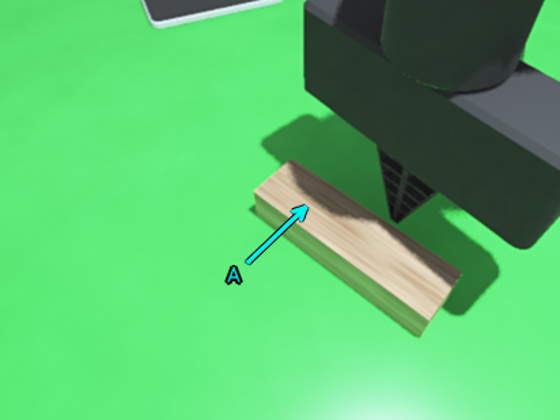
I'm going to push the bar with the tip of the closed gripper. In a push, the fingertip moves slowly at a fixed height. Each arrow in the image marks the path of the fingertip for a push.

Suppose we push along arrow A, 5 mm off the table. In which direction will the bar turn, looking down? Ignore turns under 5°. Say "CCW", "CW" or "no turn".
CW
